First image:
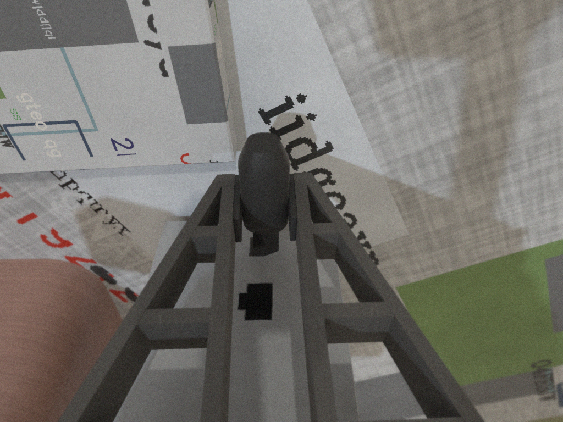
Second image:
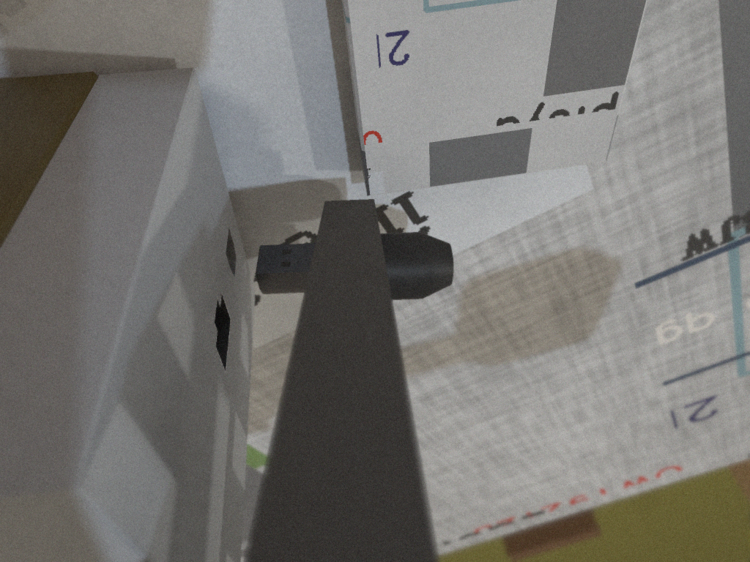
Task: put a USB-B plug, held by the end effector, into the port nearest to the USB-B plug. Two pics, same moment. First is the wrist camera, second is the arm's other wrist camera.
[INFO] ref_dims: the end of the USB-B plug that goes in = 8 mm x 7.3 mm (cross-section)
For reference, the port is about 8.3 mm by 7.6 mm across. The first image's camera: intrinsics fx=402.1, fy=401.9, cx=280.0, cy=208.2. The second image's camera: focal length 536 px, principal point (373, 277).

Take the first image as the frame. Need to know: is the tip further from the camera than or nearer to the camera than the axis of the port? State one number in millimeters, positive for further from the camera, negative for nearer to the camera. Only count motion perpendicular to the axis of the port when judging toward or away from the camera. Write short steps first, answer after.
The first image: tip at (266, 244), port at (261, 246)
The second image: tip at (260, 272), port at (231, 253)
Let g be the gap along the axis, d the offset away from the first image's camera, and s the offset to the right in the first image
s ≈ 1.5 mm
In the first image it looks 0.5 mm out along the axis: 0.68 g + 0.74 d - 0.01 s = 0.5
In the second image it looks 5.2 mm out along the axis: 0.98 g + 0.14 d + 0.13 s = 5.2
Solving: g = 5.8 mm, d = -4.6 mm
Final answer: -4.6

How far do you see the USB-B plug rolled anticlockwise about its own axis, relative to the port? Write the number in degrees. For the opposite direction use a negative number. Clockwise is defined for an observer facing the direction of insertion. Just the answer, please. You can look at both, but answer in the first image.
2

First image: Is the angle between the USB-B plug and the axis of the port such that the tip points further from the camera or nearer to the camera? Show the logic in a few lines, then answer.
If it were straight, the USB-B plug would be seen about 43° from end-on
It's seen about 38° from end-on
Its back end leans 43 - 38 = 5° nearer to the camera, so its tip points further from the camera
Final answer: Further

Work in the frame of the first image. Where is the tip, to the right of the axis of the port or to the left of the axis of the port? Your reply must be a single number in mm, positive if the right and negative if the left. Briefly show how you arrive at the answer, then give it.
Tip at (266, 244), port at (261, 246)
Gap along the axis ≈ 5.7 mm
Pushed straight in, it lands at (266, 256)
Its miss has a component of 4.9 px to the right
Scale that way ≈ 3.15 px/mm
Offset = 4.9 / 3.15 = 1.6 mm
Final answer: 1.6
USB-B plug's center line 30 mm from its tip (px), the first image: (264, 169)
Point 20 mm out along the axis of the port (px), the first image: (258, 199)
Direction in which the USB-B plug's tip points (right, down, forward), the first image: [-0.01, 0.69, 0.73]
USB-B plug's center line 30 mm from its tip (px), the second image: (408, 265)
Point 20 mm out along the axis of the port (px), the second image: (328, 243)
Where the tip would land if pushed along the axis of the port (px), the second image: (232, 275)
